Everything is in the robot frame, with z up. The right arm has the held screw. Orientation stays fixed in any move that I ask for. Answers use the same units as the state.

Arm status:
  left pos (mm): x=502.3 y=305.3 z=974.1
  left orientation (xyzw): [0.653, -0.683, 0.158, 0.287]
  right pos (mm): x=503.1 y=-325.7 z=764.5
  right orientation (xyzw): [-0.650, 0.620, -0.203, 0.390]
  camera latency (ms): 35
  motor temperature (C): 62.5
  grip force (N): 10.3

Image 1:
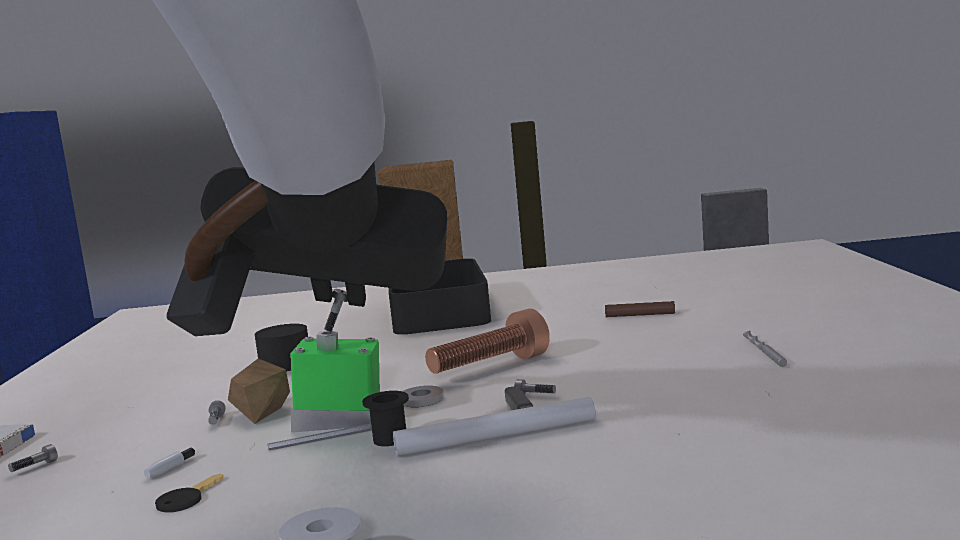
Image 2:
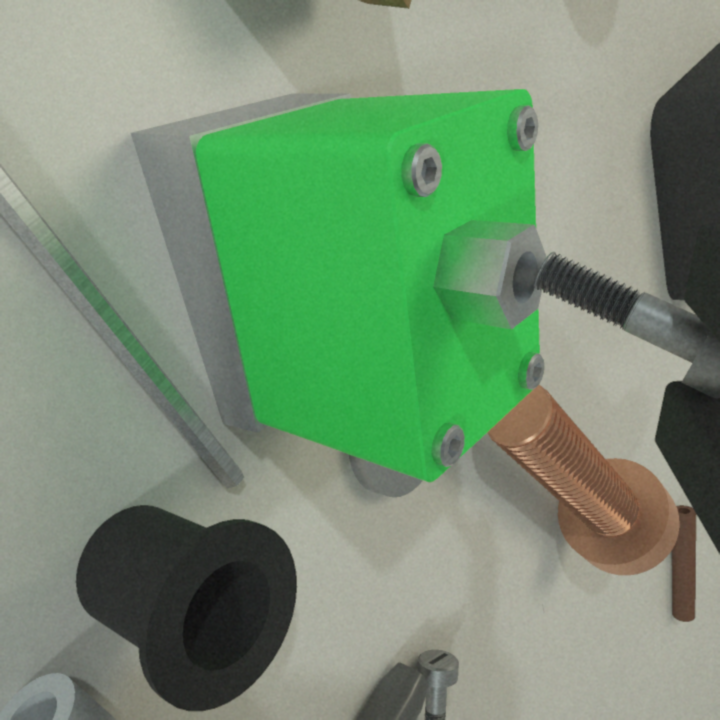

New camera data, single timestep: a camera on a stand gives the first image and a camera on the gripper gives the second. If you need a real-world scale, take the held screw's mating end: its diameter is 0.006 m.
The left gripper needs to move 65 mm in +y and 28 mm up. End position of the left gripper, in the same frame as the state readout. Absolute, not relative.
x=502.3 y=370.3 z=1002.1
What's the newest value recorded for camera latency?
35 ms
